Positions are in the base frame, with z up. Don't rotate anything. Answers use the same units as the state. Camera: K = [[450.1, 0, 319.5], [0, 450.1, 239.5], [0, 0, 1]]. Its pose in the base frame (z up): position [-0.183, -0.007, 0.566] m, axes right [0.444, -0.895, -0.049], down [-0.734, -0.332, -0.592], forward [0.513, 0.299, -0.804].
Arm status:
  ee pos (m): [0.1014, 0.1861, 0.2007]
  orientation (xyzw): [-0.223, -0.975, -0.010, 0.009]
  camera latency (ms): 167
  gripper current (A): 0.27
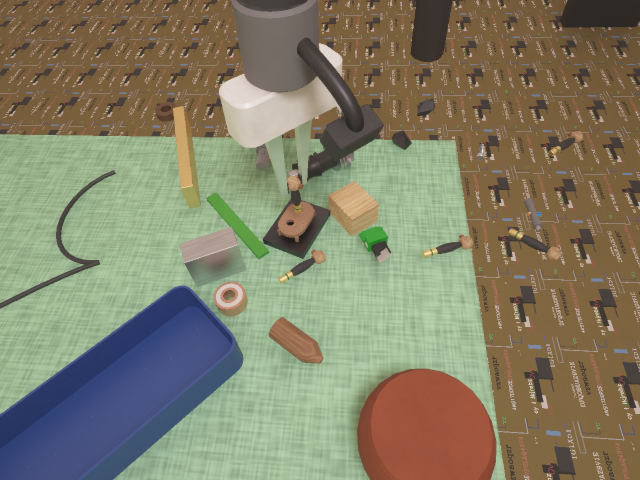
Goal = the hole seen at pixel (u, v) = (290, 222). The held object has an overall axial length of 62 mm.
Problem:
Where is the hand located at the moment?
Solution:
[0.1014, 0.1861, 0.2007]
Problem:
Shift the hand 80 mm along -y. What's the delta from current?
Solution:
[0.0000, -0.0800, 0.0000]
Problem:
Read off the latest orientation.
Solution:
[-0.223, -0.975, -0.010, 0.009]
